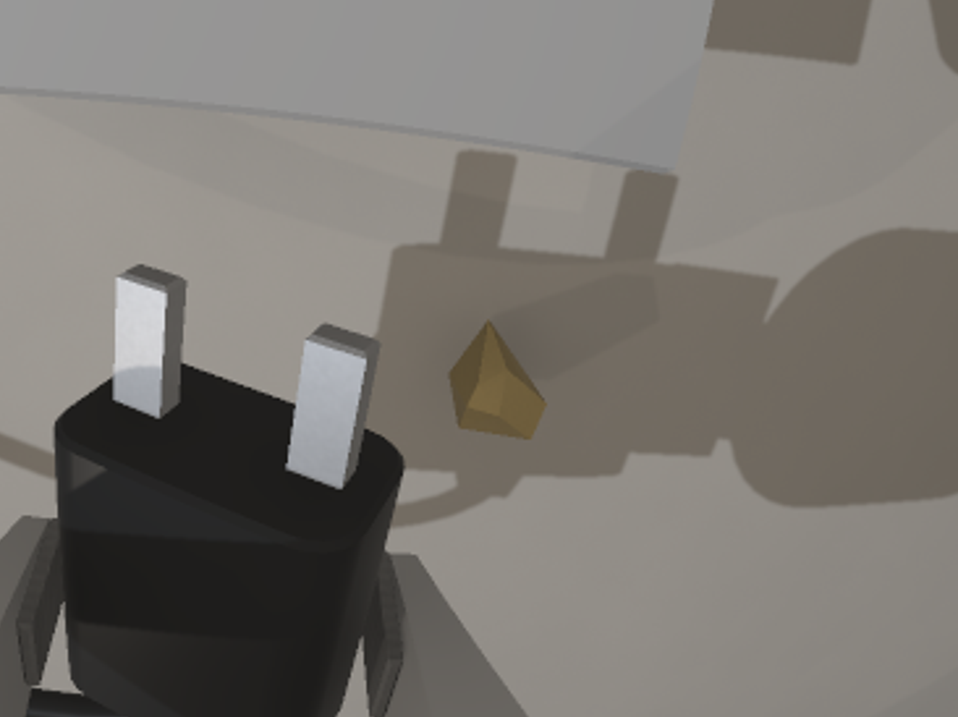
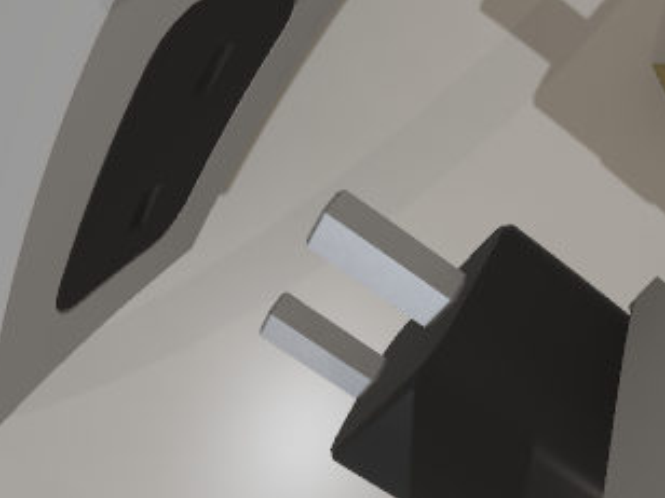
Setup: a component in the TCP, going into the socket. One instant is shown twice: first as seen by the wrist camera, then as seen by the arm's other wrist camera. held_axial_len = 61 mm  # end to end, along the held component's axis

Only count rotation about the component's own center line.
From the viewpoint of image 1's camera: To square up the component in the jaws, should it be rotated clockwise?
no
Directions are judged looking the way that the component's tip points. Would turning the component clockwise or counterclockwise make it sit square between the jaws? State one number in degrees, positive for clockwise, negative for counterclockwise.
26
